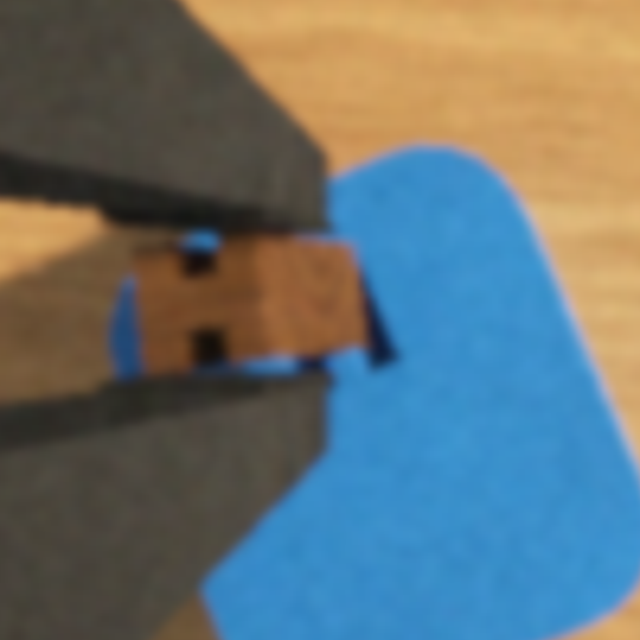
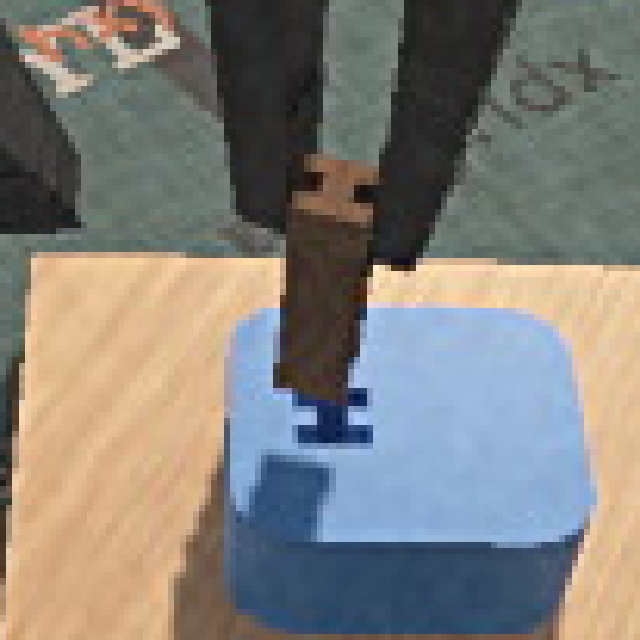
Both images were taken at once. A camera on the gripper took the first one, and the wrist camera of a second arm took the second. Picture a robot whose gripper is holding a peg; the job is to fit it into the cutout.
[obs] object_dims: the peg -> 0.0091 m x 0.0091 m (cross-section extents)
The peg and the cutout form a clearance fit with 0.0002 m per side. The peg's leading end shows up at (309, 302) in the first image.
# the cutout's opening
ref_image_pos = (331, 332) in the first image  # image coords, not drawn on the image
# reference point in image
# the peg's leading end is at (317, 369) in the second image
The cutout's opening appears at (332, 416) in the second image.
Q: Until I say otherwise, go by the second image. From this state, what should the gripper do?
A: Swing the peg's rear end 4° away from the viewer, pivoting on its tip. Turn it 16° anticlockwise, as seen from its rear end. Shift the peg 2.6 mm to the right. Then slide it straight in.
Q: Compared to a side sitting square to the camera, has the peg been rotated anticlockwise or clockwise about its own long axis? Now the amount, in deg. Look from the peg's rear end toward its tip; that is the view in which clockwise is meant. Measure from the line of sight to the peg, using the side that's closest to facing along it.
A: Can't tell exactly from this view: somewhere between 29° clockwise and 2° clockwise. I'd look again from closer, or from another side.
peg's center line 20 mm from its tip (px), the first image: (248, 302)
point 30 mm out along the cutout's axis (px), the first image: (265, 328)
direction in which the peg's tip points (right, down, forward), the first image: [0.19, 0.05, 0.98]
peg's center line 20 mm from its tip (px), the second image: (329, 264)
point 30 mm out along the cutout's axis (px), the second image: (351, 251)
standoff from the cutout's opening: 8.6 mm
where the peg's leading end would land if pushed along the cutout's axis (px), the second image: (312, 413)
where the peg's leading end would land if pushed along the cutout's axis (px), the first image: (326, 304)
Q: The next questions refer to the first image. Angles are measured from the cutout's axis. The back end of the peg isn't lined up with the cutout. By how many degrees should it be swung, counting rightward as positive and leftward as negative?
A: +3°
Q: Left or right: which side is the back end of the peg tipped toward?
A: Left
